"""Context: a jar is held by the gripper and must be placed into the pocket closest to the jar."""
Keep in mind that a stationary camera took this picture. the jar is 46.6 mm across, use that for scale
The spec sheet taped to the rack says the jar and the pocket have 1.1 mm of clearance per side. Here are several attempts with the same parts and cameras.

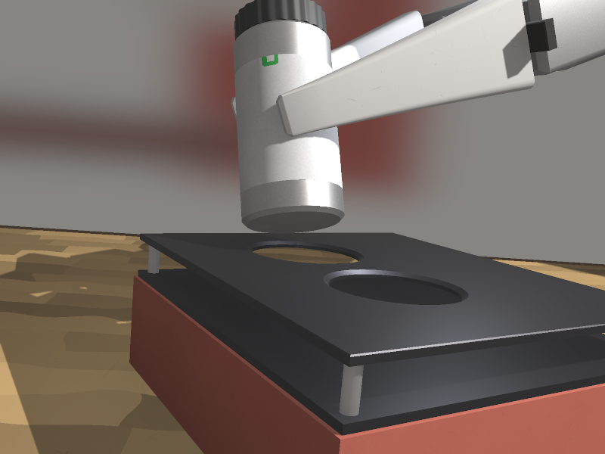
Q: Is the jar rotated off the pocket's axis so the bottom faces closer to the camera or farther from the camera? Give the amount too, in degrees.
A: closer, 21 degrees
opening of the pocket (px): [305, 251]
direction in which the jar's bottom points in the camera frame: [0.07, 0.97, -0.22]
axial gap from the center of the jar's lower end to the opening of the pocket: 12 mm

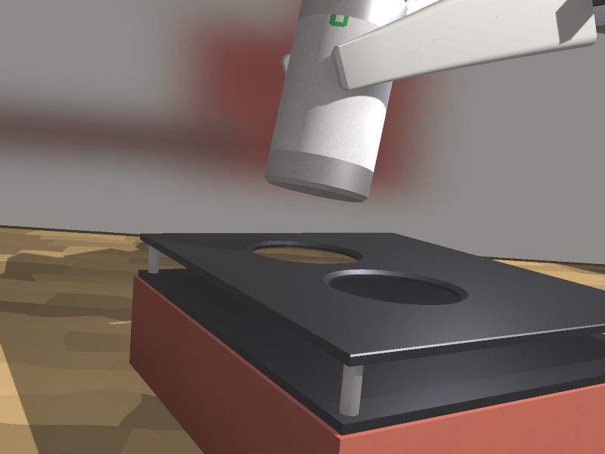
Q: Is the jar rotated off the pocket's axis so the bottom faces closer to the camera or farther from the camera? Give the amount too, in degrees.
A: closer, 9 degrees
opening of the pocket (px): [305, 251]
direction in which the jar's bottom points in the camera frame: [-0.21, 0.98, -0.02]
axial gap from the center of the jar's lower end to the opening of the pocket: 27 mm

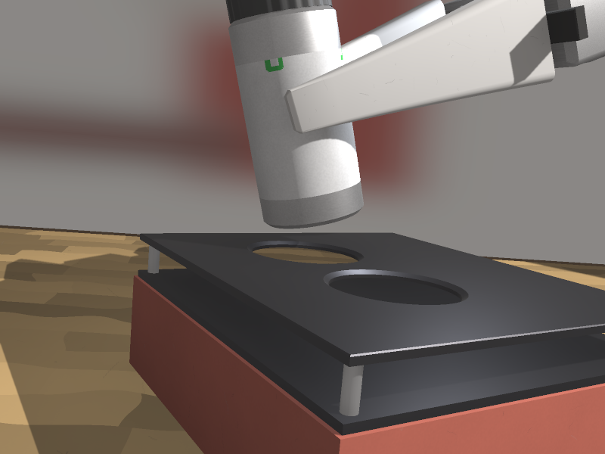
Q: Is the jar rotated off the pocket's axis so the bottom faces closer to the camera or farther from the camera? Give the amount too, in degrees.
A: farther, 6 degrees
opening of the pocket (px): [305, 251]
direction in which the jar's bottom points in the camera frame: [0.16, 0.96, 0.24]
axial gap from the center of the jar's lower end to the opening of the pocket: 16 mm

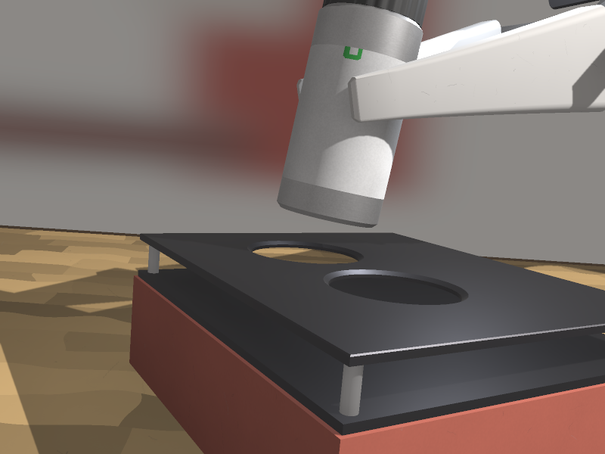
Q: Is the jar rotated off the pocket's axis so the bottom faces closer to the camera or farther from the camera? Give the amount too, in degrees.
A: closer, 2 degrees
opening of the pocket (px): [305, 251]
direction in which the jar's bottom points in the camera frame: [-0.22, 0.97, 0.10]
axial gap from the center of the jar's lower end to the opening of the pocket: 16 mm

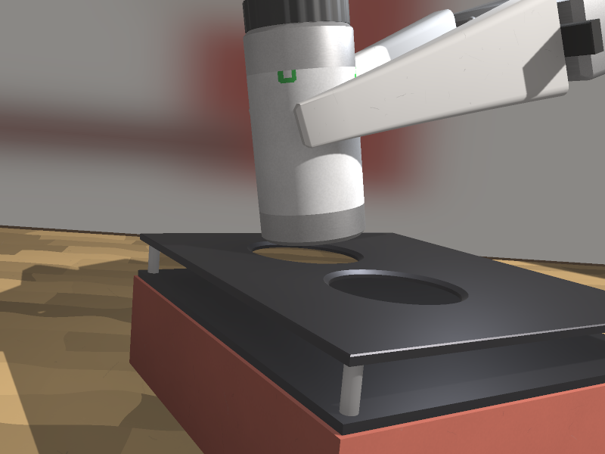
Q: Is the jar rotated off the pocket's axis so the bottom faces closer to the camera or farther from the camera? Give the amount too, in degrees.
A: farther, 3 degrees
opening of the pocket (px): [305, 251]
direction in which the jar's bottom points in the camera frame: [0.08, 0.98, 0.19]
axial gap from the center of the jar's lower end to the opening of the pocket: 8 mm
